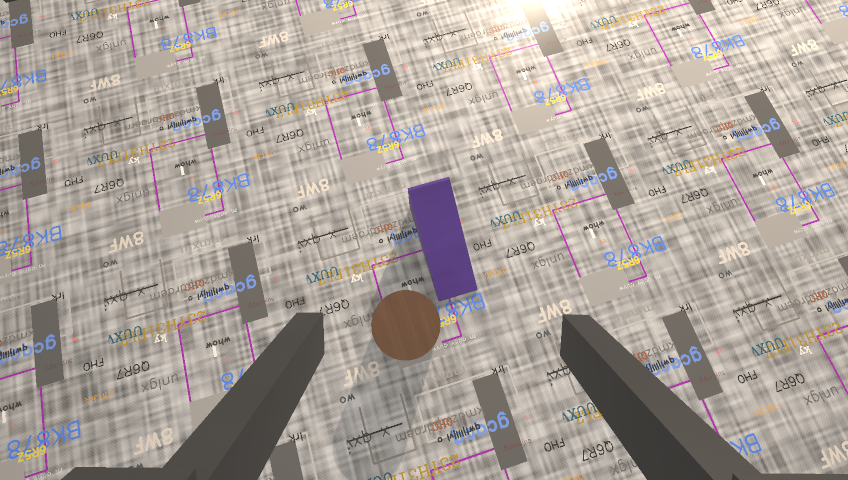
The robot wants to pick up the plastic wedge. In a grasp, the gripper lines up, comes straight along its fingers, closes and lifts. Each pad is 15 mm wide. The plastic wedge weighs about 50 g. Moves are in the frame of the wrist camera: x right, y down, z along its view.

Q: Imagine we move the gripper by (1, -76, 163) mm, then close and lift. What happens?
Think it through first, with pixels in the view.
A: Open fingertips: (378, 180) and (490, 181)
Their height above the table: 30 mm
Way in: clear.
The fingers overlap it by 15 mm from their tips.
Width at the pads: 32 mm
Once gripped, the pads press on it about 5° from head-on.
Weight: about 50 g
Center of mass: (438, 229)
The pads can hold that.
Answer: It's held firmly, and lifts cleanly.
